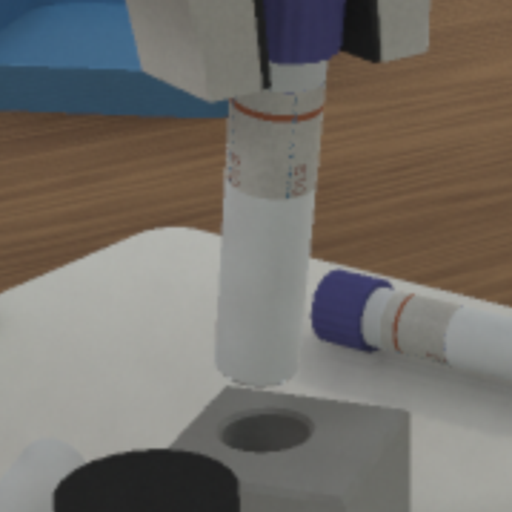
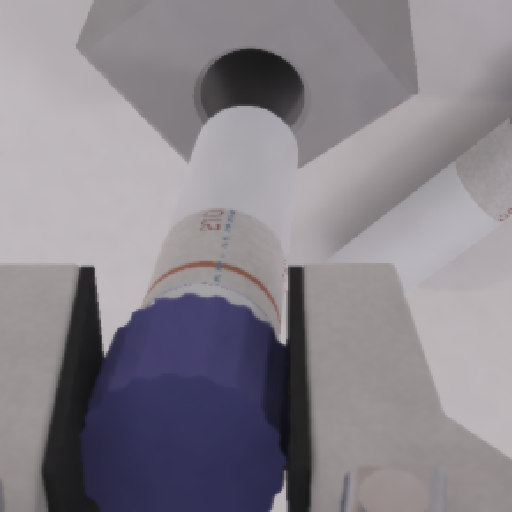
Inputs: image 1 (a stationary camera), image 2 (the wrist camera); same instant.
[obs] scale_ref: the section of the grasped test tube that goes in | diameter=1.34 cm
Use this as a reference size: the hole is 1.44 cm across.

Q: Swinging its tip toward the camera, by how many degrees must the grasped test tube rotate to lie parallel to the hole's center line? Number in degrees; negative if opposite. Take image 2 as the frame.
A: +10.4
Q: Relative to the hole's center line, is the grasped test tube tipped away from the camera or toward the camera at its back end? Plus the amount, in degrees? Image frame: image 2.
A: toward, 10.4°
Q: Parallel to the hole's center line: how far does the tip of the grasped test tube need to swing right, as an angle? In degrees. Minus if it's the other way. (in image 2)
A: -2.2
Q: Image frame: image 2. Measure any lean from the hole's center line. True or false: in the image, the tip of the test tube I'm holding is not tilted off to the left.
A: True
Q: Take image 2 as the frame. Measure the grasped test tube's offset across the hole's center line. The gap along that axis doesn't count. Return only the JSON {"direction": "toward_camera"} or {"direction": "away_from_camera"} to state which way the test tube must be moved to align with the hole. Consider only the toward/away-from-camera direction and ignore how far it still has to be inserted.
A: {"direction": "toward_camera"}
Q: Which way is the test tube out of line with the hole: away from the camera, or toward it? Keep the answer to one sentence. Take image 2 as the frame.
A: It is out of line away from the camera.
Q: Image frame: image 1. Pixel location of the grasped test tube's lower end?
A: (256, 366)
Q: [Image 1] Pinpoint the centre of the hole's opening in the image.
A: (265, 429)
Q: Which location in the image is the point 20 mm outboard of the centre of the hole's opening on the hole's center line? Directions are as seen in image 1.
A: (260, 313)
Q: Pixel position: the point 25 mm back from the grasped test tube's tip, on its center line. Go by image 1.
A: (267, 226)
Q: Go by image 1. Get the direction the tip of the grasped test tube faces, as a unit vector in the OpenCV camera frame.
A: [-0.13, 0.80, 0.58]
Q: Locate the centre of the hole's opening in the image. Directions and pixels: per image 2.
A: (252, 98)
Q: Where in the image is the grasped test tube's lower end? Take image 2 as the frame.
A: (247, 151)
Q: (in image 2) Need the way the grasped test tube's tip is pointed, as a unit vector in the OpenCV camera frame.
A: [0.04, -0.42, 0.91]
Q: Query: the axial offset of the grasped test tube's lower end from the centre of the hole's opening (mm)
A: 10.2 mm
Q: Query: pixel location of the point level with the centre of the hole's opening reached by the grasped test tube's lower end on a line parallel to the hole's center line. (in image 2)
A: (251, 112)
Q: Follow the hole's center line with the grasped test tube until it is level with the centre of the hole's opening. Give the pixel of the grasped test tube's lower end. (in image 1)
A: (259, 424)
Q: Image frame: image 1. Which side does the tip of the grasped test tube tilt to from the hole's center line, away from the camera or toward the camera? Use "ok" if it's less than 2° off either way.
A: away
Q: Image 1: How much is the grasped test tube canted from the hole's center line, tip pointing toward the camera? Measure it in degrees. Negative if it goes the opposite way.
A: -8.8
